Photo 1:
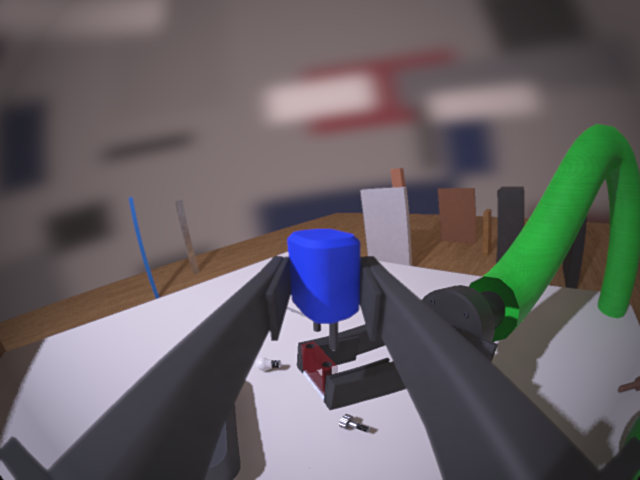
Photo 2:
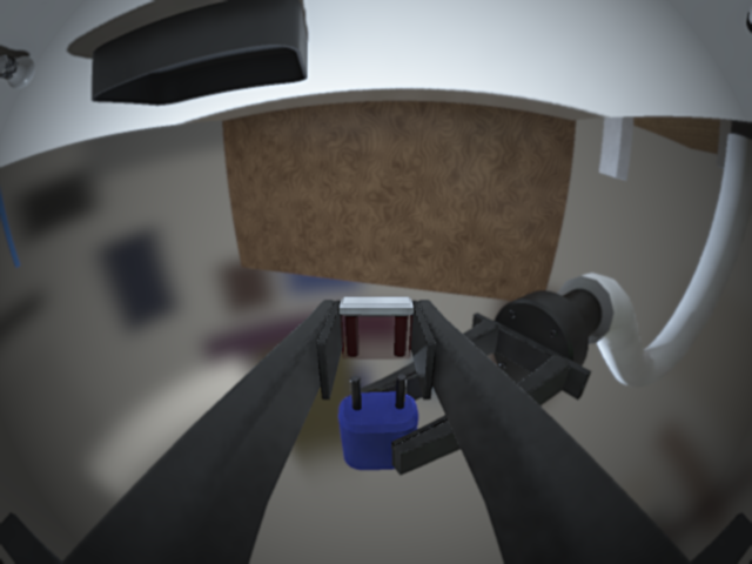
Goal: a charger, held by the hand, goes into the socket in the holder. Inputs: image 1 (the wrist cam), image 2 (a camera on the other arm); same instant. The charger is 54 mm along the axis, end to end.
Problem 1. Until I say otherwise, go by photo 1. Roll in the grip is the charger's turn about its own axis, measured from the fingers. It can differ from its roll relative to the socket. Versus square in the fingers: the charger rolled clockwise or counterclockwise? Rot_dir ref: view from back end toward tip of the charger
counterclockwise
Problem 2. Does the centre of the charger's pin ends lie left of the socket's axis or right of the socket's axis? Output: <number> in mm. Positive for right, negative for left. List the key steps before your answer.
Tip at (325, 339), socket at (318, 354)
Gap along the axis ≈ 9.4 mm
Pushed straight in, it lands at (325, 353)
Its miss has a component of 7.5 px right
Scale that way ≈ 1.93 px/mm
Offset = 7.5 / 1.93 = 3.9 mm
Answer: 3.9
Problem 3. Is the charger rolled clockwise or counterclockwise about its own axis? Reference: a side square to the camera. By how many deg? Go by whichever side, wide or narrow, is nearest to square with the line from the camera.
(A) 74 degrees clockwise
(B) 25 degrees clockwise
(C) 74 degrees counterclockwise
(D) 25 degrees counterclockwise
D
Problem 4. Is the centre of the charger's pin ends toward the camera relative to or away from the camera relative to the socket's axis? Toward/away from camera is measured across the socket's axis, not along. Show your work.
Photo 1: tip at (325, 339), socket at (318, 354)
Photo 2: tip at (378, 377), socket at (376, 353)
Let g be the gap along the axis, d the offset away from photo 1's camera, and s the offset to the right in photo 1
s ≈ 3.9 mm
In photo 1 it looks 8.0 mm out along the axis: 0.8 g + 0.6 d - 0.01 s = 8.0
In photo 2 it looks 0.9 mm across the axis (right is positive): -0.9 d + 0.45 s = 0.9
Solving: g = 9.3 mm, d = 0.9 mm
Answer: away
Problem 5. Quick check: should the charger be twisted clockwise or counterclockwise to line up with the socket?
counterclockwise
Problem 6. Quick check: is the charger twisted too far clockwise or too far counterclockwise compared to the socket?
clockwise
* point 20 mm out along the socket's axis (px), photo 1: (316, 322)
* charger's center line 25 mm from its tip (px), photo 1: (323, 294)
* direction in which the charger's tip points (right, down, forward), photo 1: [0.03, 0.99, 0.16]
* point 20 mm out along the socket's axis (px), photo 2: (376, 390)
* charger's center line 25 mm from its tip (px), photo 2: (378, 418)
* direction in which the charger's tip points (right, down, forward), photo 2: [0.00, -0.94, -0.34]
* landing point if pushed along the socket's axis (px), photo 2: (378, 359)
